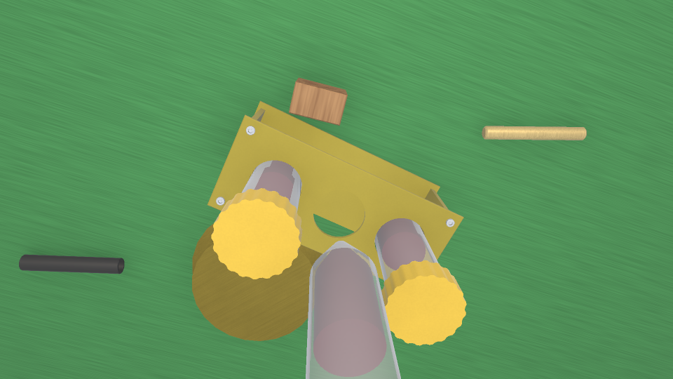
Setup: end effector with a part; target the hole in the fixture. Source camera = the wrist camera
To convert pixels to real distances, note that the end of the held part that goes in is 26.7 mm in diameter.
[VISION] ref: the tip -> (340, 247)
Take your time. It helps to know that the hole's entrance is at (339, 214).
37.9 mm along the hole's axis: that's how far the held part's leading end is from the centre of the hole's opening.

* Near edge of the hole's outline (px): (337, 190)
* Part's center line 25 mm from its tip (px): (343, 278)
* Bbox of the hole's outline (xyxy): [313, 190, 365, 238]
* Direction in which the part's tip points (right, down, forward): [-0.04, -0.37, 0.93]
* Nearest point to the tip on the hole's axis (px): (341, 247)
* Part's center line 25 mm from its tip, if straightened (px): (342, 276)
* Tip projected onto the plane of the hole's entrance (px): (338, 214)

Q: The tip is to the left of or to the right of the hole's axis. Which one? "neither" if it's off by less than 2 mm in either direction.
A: neither

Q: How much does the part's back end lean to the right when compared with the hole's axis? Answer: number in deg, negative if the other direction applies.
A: 1

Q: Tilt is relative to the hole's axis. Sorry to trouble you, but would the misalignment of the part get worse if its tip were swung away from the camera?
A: No

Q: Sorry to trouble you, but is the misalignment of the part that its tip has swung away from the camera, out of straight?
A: No
